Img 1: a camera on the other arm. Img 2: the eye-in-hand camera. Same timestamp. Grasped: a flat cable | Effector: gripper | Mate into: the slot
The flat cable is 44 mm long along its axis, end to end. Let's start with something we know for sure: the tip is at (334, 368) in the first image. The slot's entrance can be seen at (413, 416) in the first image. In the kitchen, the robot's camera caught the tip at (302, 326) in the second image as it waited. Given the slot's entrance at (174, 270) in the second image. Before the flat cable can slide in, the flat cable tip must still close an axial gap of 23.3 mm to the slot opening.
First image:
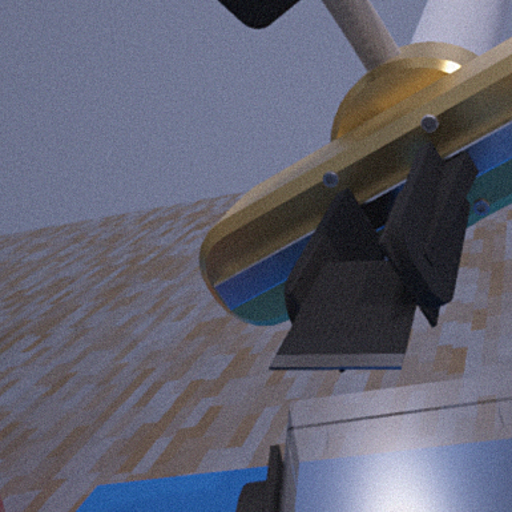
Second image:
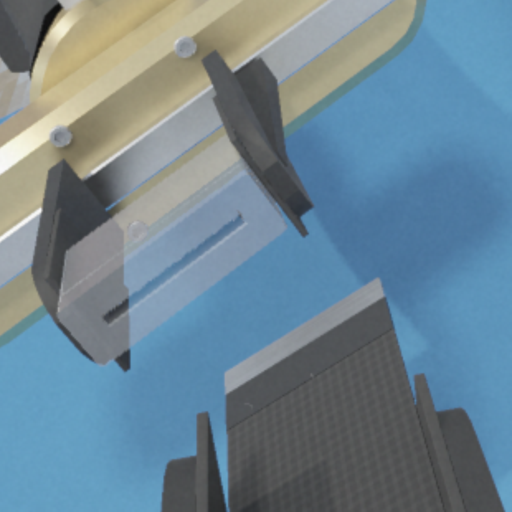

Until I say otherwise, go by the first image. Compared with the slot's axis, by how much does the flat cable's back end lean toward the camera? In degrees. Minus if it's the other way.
-5.9

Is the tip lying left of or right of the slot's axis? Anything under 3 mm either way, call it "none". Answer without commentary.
left

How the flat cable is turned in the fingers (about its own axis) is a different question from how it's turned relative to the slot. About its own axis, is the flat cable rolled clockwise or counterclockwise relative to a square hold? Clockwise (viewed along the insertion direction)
counterclockwise

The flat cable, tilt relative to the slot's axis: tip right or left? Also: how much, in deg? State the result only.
left, 11.6°

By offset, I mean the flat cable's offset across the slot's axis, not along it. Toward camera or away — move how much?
9 mm toward the camera.

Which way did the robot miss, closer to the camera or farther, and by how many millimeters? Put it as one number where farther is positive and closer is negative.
+9 mm
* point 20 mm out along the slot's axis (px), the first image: (403, 332)
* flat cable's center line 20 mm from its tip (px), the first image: (356, 312)
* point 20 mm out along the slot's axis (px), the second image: (183, 332)
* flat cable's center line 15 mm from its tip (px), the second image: (314, 411)
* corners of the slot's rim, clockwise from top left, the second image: (102, 318), (239, 216), (245, 223), (108, 325)
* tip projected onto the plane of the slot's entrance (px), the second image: (274, 256)
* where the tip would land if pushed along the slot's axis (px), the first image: (332, 471)
